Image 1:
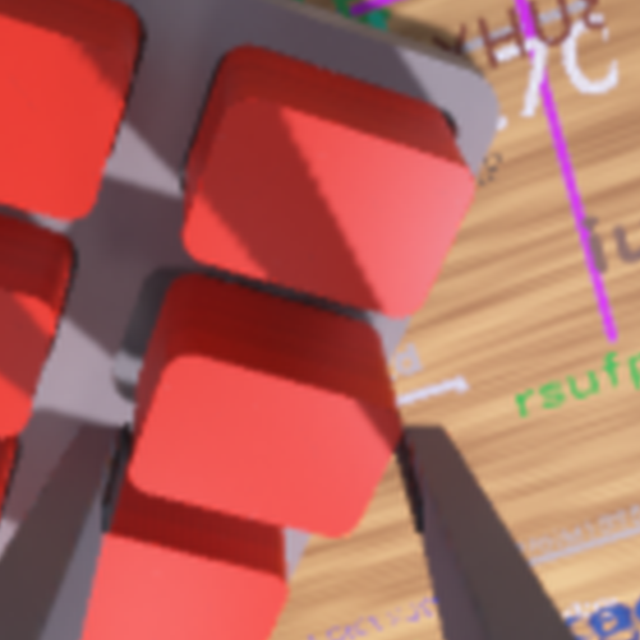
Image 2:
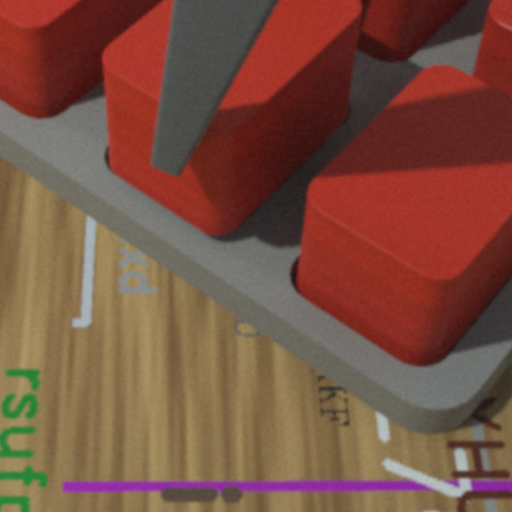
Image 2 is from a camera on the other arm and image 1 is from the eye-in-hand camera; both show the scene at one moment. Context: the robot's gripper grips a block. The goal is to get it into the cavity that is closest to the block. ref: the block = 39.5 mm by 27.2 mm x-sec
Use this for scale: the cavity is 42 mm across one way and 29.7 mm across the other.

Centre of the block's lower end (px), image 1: (258, 362)
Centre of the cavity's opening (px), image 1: (238, 360)
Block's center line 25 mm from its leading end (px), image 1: (264, 446)
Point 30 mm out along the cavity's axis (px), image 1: (241, 460)
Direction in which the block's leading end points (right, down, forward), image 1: [-0.04, -0.47, 0.88]
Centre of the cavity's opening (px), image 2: (229, 131)
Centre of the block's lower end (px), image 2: (230, 136)
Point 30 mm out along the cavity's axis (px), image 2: (235, 9)
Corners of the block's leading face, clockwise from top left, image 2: (98, 165), (238, 42), (356, 109), (220, 244)
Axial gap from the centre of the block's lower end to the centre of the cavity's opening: 3 mm
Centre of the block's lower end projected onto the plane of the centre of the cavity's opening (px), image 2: (229, 147)
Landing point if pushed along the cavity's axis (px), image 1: (258, 353)
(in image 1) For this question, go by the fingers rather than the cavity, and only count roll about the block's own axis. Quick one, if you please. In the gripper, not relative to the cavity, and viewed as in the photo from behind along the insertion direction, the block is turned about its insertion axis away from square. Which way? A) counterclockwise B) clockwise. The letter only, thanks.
B
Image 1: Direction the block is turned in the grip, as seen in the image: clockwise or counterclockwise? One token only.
clockwise
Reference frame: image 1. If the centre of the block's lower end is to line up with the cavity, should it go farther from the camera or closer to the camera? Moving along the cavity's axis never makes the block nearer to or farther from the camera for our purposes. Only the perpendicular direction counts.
Farther
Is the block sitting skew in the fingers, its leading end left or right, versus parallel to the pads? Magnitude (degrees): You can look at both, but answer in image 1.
Left, 2 degrees
